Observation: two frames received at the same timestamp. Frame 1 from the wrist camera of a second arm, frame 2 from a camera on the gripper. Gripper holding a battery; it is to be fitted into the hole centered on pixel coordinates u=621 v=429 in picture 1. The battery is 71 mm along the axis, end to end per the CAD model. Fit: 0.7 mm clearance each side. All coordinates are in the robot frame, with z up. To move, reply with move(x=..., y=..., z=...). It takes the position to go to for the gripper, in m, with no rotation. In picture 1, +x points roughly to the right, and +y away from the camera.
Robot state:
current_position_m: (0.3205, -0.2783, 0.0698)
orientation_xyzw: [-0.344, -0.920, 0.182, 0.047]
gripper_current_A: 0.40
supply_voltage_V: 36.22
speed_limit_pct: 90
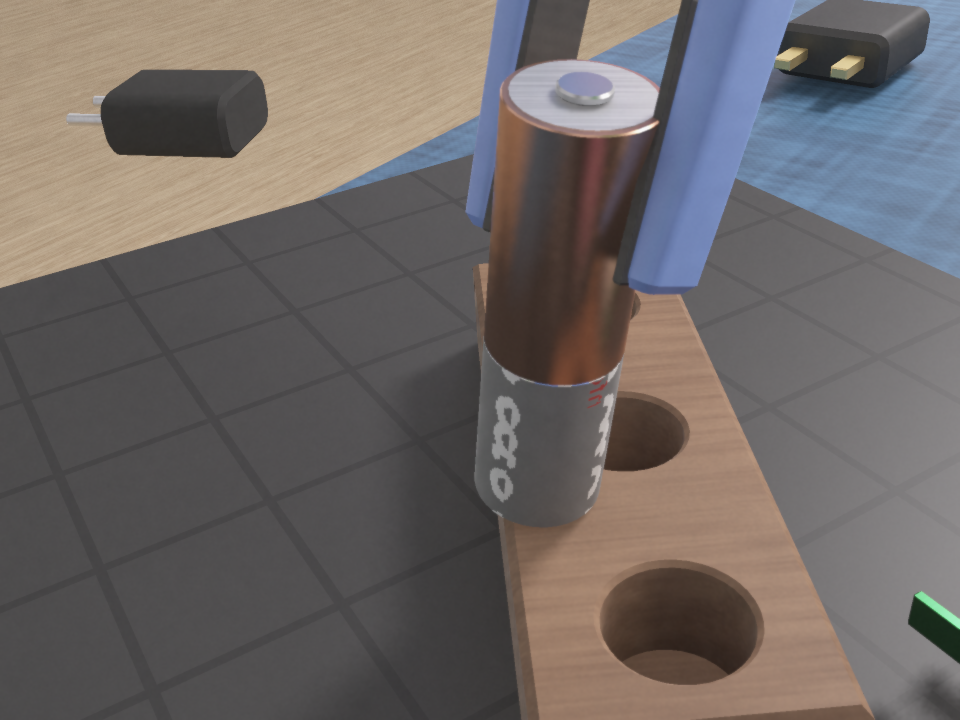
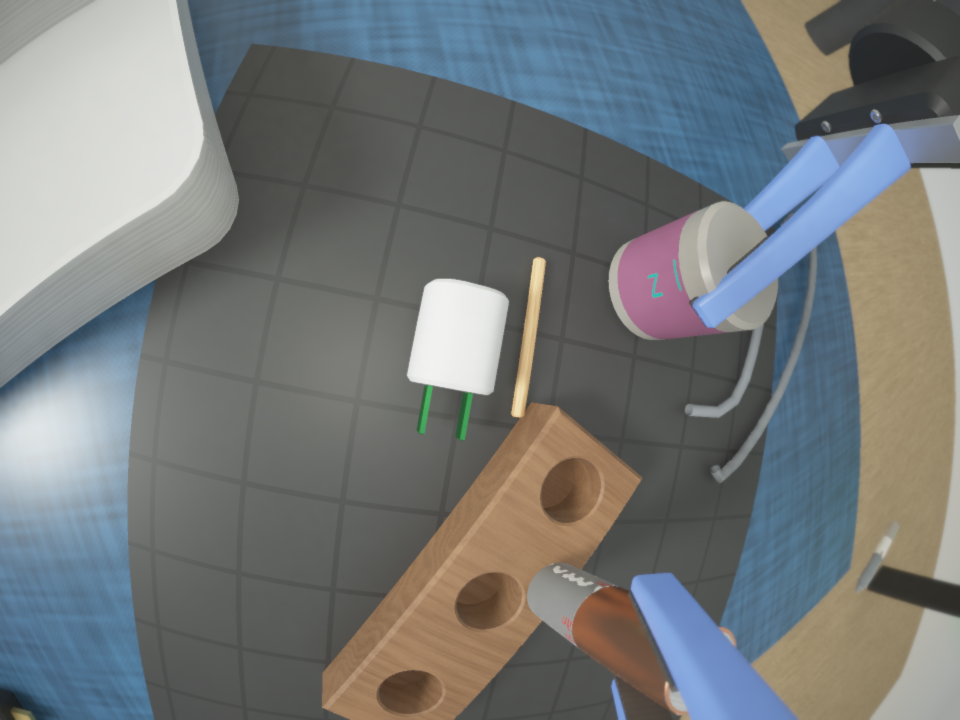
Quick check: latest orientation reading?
[-0.344, -0.920, 0.182, 0.047]
